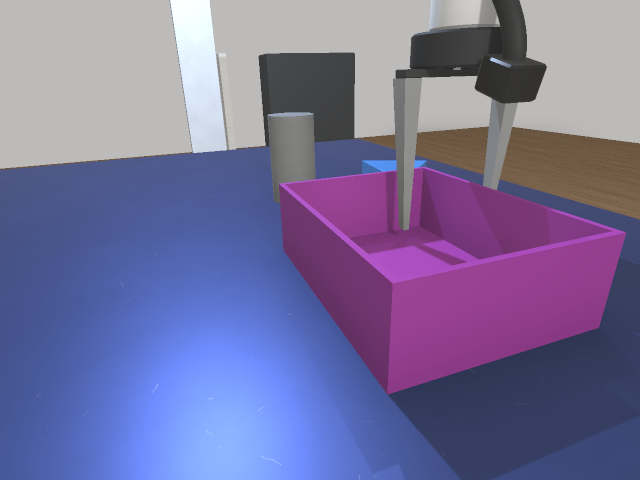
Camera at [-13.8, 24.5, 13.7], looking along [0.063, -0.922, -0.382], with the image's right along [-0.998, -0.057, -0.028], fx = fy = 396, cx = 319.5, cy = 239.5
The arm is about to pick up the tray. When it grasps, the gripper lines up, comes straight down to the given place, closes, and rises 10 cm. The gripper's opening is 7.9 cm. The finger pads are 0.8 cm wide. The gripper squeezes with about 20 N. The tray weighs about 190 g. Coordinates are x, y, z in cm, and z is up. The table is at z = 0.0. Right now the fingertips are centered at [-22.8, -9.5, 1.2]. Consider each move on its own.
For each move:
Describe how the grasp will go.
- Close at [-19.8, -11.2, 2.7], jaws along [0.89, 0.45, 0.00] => A finger hits the tray on the way in.
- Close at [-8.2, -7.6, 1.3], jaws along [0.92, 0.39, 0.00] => The fingers miss it, and close on air.
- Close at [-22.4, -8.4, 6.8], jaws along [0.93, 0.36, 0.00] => The fingers miss it, and close on air.
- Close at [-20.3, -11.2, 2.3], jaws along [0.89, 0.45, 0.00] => A finger hits the tray on the way in.
